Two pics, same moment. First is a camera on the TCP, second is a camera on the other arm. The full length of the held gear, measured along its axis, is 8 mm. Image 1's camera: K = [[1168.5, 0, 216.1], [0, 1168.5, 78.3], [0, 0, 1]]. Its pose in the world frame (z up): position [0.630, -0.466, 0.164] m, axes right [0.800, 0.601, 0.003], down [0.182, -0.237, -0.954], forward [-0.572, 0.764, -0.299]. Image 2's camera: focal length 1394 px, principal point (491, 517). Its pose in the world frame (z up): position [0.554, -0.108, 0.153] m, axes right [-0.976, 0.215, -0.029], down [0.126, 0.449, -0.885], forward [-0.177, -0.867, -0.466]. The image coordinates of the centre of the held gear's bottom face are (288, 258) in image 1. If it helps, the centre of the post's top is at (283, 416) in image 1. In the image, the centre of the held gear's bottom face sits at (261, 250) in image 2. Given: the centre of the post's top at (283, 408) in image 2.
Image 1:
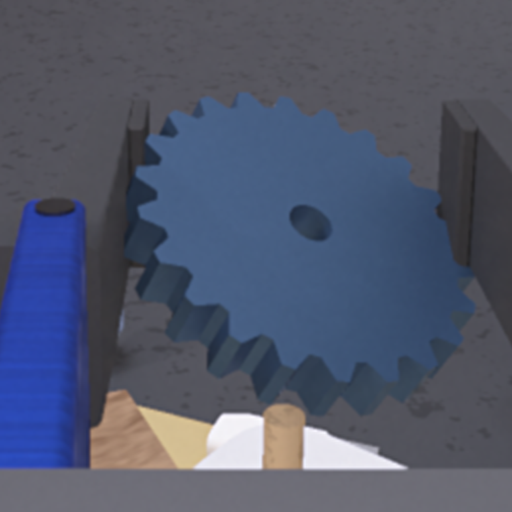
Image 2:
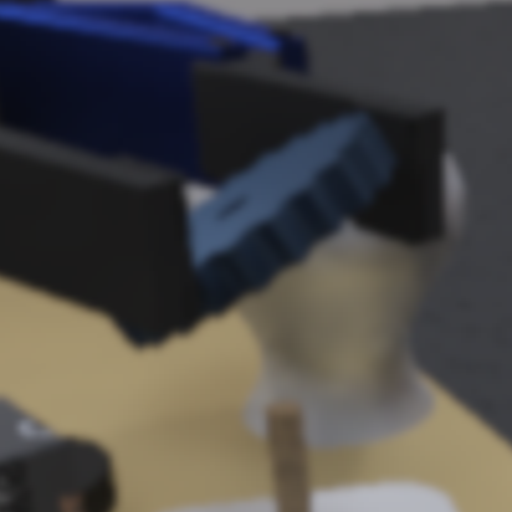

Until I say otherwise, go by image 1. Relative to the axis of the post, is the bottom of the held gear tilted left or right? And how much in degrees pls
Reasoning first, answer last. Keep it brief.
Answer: Bottom at (288, 258)
10 mm back along its center line: (316, 214)
If it were straight, that would be at (290, 195)
The difference has a component of 26.1 px right
At about 6.95 px/mm, that's 26.1 / 6.95 = 3.8 mm
Its upper end leans asin(3.8 / 10) = 22° that way, so its bottom points left
So: 22° left

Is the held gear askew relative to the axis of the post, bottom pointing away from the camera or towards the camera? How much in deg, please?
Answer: 21° away

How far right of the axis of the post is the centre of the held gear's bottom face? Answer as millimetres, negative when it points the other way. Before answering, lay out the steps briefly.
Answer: Bottom at (288, 258), post at (283, 416)
Gap along the axis ≈ 27.8 mm
Pushed straight on, it lands at (284, 420)
Its miss has a component of 1.0 px right
Scale that way ≈ 6.44 px/mm
Offset = 1.0 / 6.44 = 0.2 mm
So: 0.2
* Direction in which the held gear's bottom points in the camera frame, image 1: [-0.35, 0.71, 0.60]
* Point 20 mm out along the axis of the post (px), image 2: (271, 297)
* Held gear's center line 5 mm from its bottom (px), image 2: (243, 225)
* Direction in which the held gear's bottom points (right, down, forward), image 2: [0.53, 0.74, 0.42]
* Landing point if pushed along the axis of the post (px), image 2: (278, 406)
